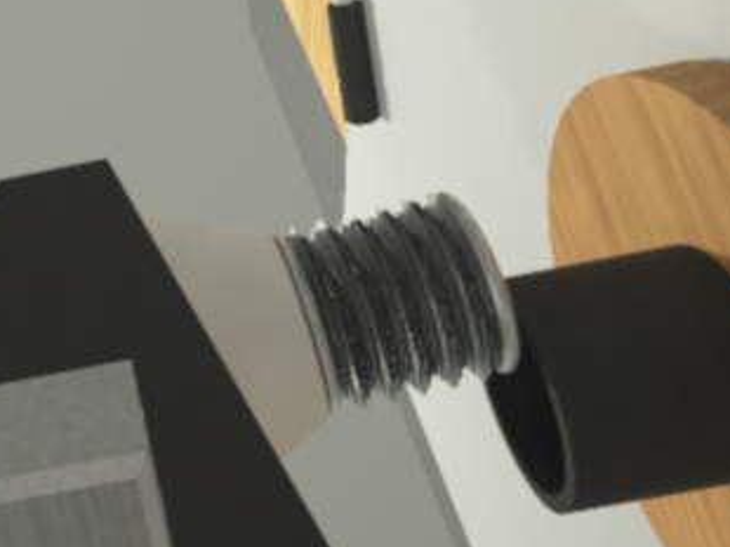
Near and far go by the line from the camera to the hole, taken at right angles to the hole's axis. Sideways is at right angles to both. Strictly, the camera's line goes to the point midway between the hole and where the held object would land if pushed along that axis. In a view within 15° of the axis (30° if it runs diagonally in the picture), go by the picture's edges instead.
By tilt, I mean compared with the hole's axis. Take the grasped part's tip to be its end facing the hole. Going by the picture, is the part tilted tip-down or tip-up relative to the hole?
tip-up
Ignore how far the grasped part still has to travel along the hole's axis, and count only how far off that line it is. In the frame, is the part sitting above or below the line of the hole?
Above
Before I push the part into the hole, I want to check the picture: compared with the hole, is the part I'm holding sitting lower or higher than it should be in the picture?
higher
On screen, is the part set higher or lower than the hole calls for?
higher
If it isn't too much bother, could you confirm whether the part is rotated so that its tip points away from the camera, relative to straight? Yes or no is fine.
No
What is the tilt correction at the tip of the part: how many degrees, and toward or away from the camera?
2.4° away from the camera
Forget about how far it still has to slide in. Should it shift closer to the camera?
No
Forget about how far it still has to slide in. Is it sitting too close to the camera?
Yes
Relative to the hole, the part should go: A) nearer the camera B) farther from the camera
B
